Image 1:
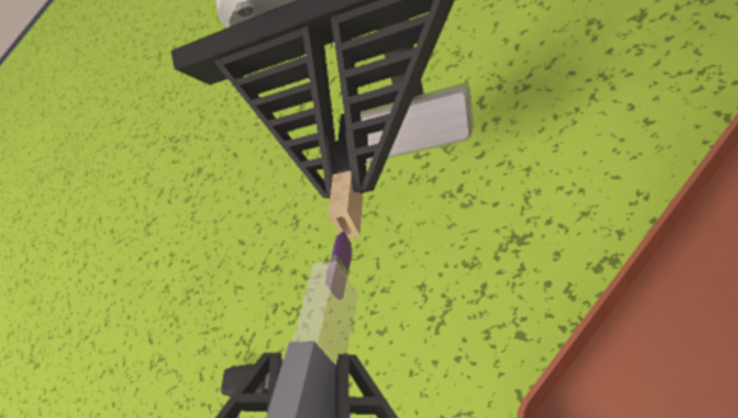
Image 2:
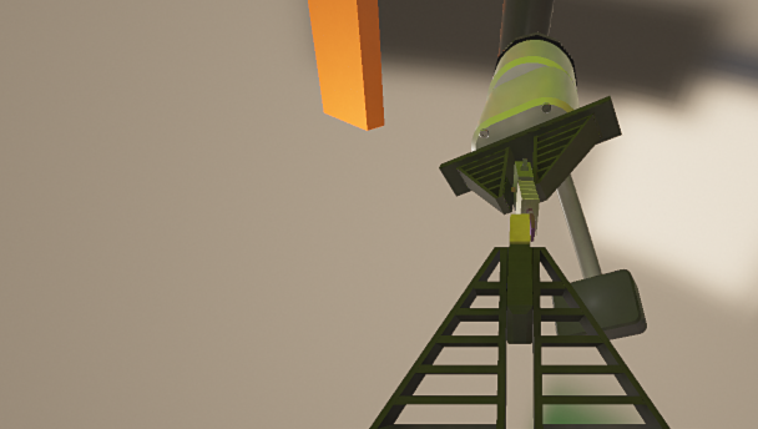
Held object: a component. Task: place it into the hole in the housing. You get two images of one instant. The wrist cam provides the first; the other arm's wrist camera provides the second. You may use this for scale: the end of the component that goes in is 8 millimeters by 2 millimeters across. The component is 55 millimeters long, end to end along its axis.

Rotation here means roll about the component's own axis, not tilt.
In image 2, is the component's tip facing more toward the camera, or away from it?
Toward

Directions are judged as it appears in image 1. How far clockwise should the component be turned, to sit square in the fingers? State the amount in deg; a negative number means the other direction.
+27

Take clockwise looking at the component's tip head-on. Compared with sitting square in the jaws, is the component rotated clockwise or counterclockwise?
Clockwise

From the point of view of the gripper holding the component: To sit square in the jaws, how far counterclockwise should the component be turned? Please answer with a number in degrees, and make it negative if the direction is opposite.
-27
